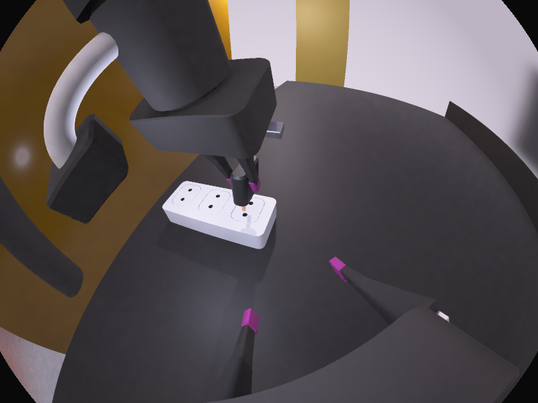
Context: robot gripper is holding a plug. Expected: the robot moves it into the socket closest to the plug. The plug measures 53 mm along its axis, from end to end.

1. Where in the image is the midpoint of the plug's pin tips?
(247, 204)
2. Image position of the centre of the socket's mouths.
(248, 208)
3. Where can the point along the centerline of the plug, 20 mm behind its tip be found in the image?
(246, 190)
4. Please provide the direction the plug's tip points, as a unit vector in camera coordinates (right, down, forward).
[-0.04, 0.69, 0.72]
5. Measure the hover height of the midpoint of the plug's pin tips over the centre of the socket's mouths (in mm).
11
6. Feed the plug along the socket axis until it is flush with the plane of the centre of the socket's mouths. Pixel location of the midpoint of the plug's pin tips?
(248, 210)
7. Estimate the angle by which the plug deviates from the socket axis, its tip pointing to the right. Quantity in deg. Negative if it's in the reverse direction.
-4
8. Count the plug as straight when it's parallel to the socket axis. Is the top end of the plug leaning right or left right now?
Right
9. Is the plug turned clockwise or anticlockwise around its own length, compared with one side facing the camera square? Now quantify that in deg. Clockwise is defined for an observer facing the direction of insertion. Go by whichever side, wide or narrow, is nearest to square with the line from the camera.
25 degrees clockwise
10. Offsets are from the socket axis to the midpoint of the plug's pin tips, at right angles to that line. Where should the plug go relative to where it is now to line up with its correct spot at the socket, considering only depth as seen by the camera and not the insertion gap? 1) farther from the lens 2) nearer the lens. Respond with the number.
1
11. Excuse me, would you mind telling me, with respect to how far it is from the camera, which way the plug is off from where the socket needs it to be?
Too near the camera
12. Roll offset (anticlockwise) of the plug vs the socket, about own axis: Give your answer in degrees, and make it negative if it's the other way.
0
